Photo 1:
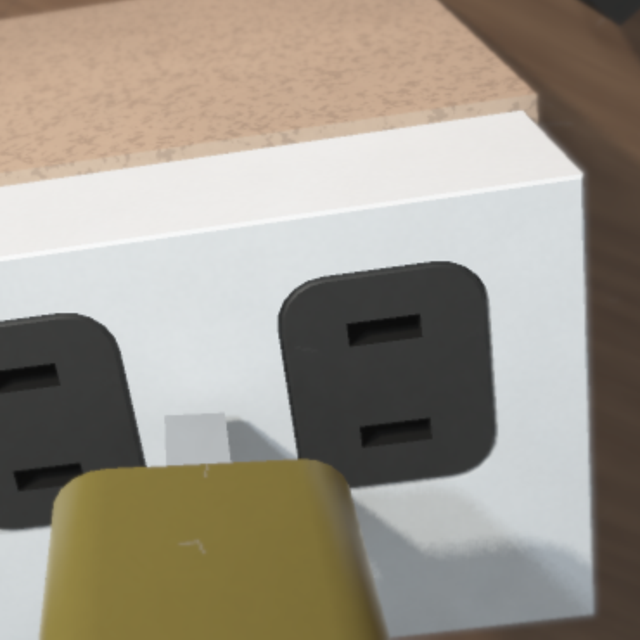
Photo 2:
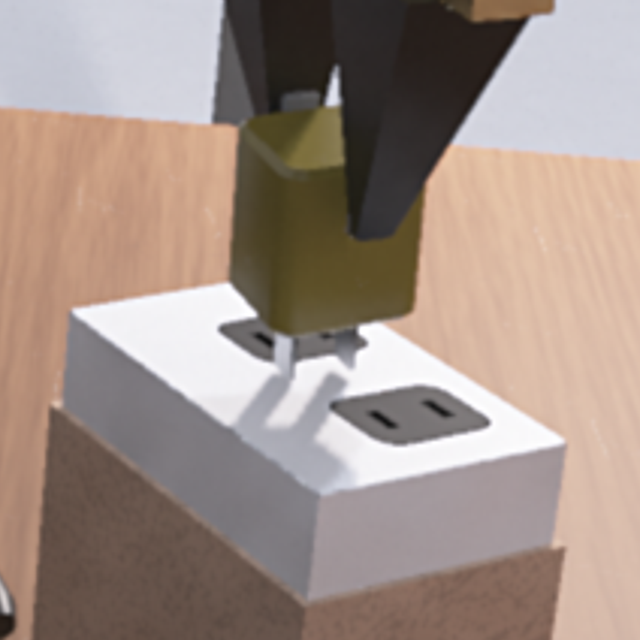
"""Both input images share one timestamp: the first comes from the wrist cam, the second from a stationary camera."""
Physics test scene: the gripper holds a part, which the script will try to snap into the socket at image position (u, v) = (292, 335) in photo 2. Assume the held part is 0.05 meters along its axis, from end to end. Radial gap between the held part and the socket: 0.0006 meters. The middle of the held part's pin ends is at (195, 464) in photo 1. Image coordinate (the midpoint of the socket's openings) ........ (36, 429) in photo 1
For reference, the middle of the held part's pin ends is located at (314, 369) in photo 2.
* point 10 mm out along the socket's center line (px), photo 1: (16, 491)
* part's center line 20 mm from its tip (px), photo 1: (206, 621)
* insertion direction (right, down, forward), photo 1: [0.00, -0.36, 0.93]
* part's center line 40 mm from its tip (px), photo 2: (329, 182)
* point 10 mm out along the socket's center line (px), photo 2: (297, 289)
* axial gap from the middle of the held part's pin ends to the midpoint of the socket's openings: 0.9 mm
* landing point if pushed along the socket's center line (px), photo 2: (314, 373)
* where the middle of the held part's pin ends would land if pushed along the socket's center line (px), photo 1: (195, 458)

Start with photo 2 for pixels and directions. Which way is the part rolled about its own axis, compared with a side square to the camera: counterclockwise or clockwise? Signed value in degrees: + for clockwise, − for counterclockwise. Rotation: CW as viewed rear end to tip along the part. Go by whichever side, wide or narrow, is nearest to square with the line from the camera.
-28

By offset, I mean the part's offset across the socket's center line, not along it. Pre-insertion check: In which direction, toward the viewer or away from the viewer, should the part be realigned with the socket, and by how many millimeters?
Away from the viewer, 16.8 mm

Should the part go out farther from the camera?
Yes

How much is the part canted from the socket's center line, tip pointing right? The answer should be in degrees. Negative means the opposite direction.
2

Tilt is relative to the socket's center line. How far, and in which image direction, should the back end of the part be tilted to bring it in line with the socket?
2° to the right

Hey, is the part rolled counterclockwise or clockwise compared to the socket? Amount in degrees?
clockwise, 9 degrees

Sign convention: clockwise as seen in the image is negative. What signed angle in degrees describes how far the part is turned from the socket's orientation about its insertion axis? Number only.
-9

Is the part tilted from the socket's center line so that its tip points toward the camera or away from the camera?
away
